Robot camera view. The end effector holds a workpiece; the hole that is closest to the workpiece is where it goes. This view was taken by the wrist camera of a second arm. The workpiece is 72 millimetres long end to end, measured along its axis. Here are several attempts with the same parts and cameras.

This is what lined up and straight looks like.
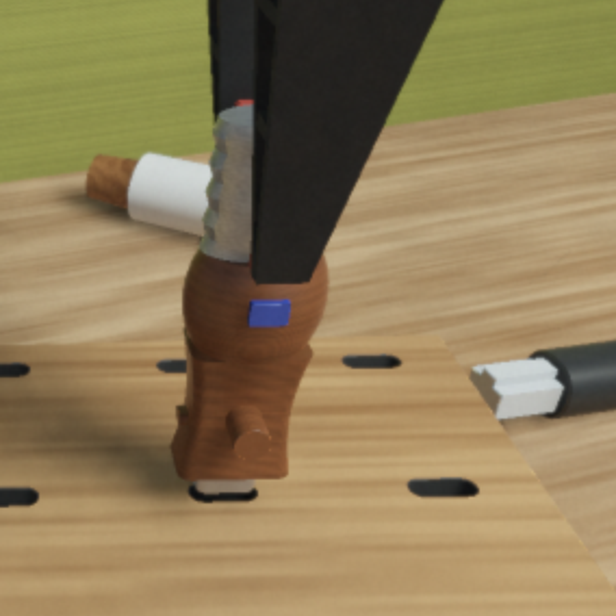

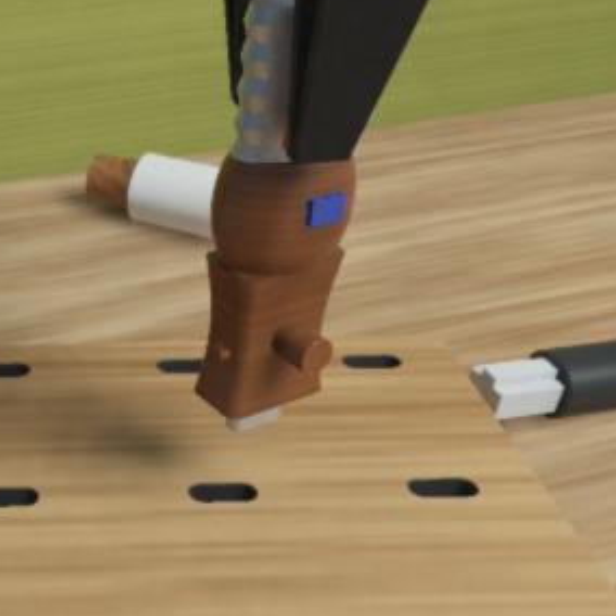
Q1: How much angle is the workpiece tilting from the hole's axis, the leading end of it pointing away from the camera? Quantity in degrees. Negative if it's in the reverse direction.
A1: -1

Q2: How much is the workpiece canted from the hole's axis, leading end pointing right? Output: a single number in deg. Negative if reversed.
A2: 2

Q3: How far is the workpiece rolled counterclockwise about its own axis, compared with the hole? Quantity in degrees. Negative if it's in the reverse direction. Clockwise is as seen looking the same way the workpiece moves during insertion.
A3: 26

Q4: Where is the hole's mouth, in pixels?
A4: (223, 492)

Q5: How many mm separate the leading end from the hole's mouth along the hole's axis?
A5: 18 mm
